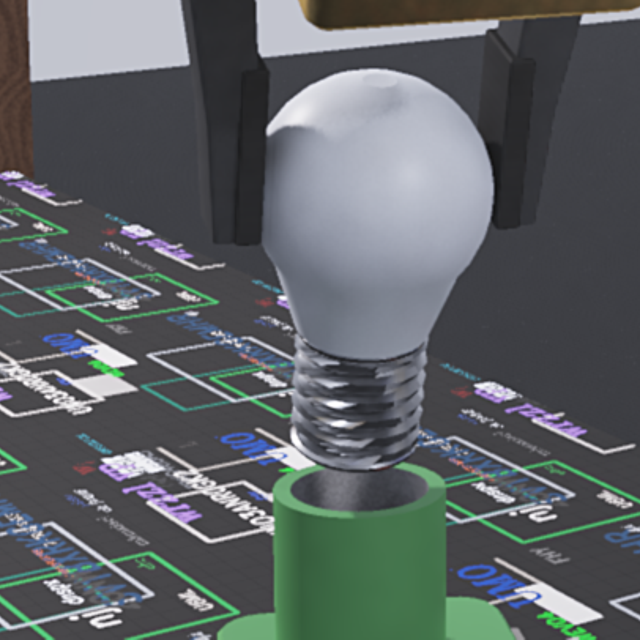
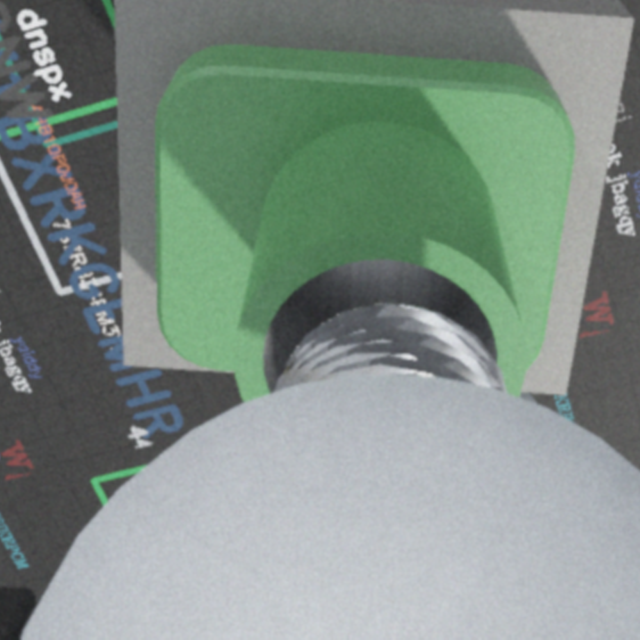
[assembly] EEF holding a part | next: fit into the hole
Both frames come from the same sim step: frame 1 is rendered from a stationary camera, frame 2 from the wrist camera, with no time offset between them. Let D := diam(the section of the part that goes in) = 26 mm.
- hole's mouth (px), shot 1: (359, 487)
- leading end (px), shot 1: (354, 441)
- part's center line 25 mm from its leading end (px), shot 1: (362, 329)
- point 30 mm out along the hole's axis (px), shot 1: (358, 341)
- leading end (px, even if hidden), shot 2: (389, 411)
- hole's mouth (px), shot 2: (379, 363)
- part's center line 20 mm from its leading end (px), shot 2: (390, 496)
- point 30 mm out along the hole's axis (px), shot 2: (381, 543)
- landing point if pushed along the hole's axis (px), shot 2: (388, 362)
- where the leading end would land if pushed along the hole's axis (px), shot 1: (354, 488)
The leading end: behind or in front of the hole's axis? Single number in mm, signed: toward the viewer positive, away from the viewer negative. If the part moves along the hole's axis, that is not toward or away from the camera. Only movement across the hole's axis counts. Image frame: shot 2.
+0.2
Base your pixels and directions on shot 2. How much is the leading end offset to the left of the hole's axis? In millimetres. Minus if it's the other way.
-1.0
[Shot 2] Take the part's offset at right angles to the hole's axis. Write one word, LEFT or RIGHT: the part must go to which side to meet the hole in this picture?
LEFT
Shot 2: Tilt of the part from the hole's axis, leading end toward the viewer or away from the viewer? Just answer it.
away
